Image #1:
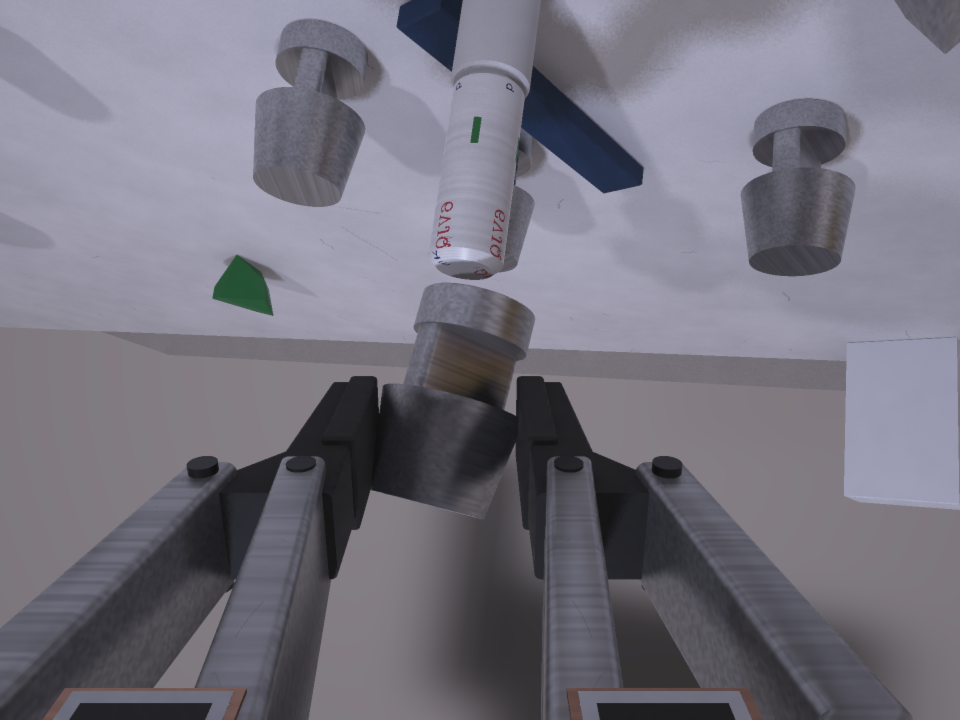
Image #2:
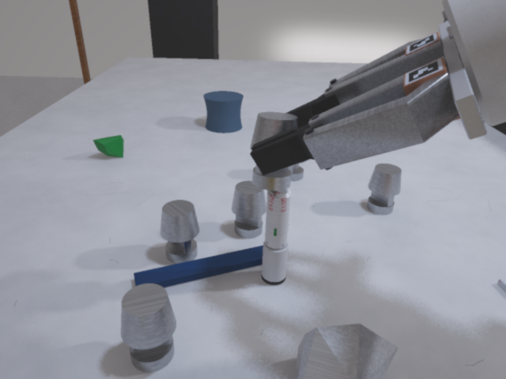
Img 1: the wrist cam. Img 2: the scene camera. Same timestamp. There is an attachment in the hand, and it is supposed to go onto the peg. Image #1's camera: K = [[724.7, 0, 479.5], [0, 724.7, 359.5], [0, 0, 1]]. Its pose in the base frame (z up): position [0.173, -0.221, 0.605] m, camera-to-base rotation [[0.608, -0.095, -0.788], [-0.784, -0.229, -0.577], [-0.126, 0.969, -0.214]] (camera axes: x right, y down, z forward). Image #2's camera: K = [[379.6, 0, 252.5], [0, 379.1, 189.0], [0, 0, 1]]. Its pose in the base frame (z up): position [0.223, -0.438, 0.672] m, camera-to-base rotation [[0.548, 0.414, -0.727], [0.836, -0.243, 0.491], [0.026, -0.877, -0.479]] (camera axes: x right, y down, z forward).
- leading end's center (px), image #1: (479, 305)
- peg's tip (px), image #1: (464, 269)
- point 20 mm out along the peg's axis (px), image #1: (451, 362)
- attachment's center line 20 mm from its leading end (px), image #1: (456, 394)
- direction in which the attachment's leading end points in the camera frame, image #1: [0.25, -0.95, 0.21]
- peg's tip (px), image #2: (279, 190)
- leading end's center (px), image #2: (271, 183)
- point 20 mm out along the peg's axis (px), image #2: (281, 162)
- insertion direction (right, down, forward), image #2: [-0.03, 0.88, 0.48]
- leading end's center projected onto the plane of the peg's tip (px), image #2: (270, 191)
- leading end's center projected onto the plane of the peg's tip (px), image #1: (483, 279)
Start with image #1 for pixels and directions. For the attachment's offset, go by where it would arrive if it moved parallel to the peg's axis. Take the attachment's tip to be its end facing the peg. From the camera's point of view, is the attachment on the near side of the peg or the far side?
The far side.
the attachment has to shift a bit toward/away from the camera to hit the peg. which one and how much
toward, 4.6 mm
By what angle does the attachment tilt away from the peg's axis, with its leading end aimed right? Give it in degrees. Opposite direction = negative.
7
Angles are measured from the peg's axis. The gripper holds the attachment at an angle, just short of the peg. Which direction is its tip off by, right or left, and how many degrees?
Right, 7 degrees
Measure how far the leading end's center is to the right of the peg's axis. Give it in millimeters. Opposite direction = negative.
4.2
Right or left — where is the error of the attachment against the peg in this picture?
Right
